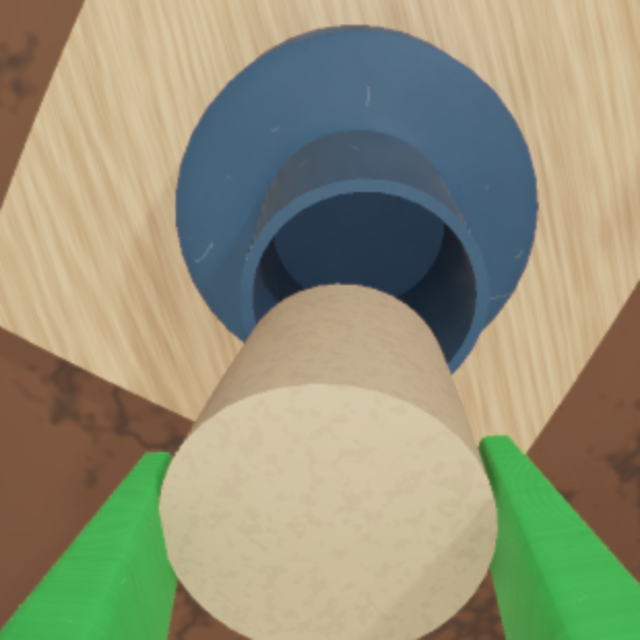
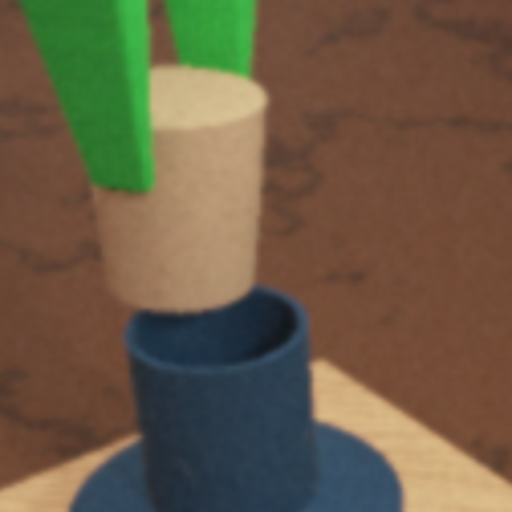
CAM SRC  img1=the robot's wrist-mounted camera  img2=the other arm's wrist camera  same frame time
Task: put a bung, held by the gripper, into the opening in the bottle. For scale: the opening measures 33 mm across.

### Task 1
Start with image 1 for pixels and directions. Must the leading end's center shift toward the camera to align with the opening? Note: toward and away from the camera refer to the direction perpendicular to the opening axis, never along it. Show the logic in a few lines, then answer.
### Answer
Image 1: leading end at [342, 382], opening at [364, 300]
Image 2: leading end at [180, 278], opening at [216, 325]
Let g be the gap along the axis, d the offset away from image 1's camera, and s the offset to the right in image 1
s ≈ -3.8 mm
In image 1 it looks 11.4 mm out along the axis: 0.38 g + 0.92 d + 0.04 s = 11.4
In image 2 it looks 10.3 mm out along the axis: 0.88 g + 0.25 d - 0.41 s = 10.3
Solving: g = 7.2 mm, d = 9.6 mm
=> yes

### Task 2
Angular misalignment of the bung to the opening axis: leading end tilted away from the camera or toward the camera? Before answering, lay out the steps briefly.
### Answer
Leading end at [342, 382]
30 mm back along its center line: [330, 494]
If it were straight, that would be at [344, 508]
The difference has a component of 13.1 px toward the camera
At about 7.23 px/mm, that's 13.1 / 7.23 = 1.8 mm
Its rear end leans asin(1.8 / 30) = 3° that way, so its leading end points away from the camera
=> away

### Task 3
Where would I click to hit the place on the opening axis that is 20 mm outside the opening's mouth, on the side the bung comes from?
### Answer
[370, 361]

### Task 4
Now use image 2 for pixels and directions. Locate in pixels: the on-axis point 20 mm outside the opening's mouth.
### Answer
[206, 235]

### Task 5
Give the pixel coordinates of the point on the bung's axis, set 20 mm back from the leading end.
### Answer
[177, 185]

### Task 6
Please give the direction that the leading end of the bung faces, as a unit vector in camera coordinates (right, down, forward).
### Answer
[-0.05, 0.85, 0.52]

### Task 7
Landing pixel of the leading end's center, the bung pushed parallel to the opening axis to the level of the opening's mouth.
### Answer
[184, 309]

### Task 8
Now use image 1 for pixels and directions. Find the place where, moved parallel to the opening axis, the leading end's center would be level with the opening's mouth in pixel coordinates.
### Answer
[342, 359]

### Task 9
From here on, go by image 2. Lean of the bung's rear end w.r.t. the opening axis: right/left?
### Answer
right

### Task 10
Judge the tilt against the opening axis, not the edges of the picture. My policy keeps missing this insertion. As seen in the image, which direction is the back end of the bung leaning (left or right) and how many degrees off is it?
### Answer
Right, 4 degrees
